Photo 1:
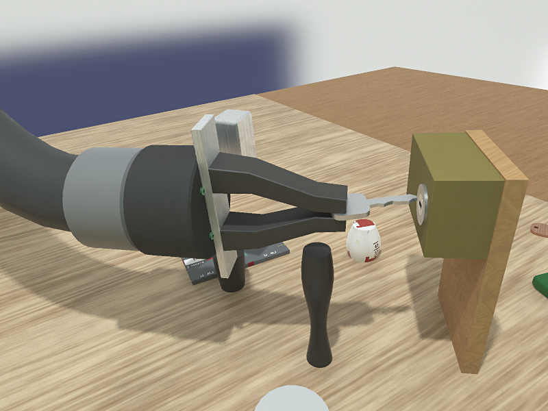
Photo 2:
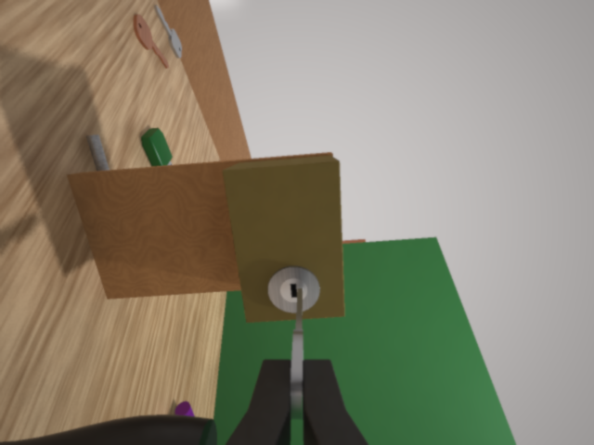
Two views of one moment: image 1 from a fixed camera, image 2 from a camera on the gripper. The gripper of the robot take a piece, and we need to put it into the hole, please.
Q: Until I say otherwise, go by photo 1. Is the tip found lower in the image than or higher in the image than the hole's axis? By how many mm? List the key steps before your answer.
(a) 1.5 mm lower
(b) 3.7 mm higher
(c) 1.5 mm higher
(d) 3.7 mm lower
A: Tip at x=416, y=198, hole at x=420, y=204
Gap along the axis ≈ 2.2 mm
Pushed straight in, it lands at x=420, y=198
Its miss has a component of 6.1 px toward the top of the picture
Scale that way ≈ 1.64 px/mm
Offset = 6.1 / 1.64 = 3.7 mm
Answer: b
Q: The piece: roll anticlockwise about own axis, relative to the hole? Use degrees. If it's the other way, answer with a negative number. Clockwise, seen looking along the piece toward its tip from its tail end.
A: -5
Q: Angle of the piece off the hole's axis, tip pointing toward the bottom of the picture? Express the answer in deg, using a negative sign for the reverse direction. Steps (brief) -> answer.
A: Tip at x=416, y=198
30 mm back along its center line: x=367, y=204
If it were straight, that would be at x=366, y=197
The difference has a component of 6.2 px toward the bottom of the picture
At about 1.62 px/mm, that's 6.2 / 1.62 = 3.8 mm
Its tail end leans asin(3.8 / 30) = 7° that way, so its tip points toward the top of the picture
Answer: -7
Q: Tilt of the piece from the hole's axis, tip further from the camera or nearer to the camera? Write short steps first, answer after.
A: If it were straight, the piece would be seen about 80° from end-on
It's seen about 71° from end-on
Its tail end leans 80 - 71 = 9° nearer to the camera, so its tip points further from the camera
Answer: Further
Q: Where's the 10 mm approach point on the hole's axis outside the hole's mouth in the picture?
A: x=403, y=204
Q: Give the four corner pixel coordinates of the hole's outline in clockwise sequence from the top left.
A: x=419, y=199, x=421, y=205, x=421, y=209, x=419, y=203
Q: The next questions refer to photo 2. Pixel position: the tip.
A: x=300, y=289
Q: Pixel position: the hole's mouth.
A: x=293, y=290
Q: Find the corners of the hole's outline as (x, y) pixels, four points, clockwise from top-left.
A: x=290, y=283, x=296, y=283, x=297, y=297, x=291, y=297
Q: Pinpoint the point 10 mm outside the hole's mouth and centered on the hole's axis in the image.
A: x=293, y=302
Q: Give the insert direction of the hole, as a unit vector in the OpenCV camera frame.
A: [0.01, -0.30, 0.95]
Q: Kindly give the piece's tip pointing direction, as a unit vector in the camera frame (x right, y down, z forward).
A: [0.03, -0.48, 0.88]
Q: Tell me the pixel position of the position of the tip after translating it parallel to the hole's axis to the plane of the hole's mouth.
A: x=300, y=286
